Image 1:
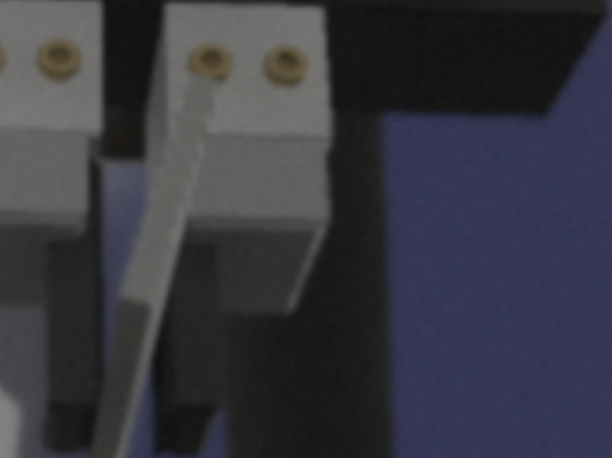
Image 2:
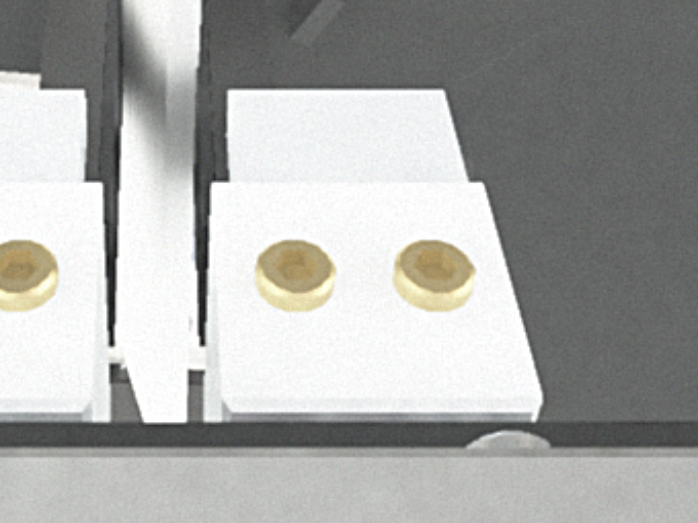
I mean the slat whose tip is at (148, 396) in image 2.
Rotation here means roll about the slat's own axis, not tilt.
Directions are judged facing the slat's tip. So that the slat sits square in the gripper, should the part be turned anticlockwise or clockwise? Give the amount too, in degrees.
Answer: 16° anticlockwise

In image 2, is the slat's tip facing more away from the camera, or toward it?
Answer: away

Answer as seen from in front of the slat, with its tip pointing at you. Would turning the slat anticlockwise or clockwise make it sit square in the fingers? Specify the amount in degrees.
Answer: 16° anticlockwise
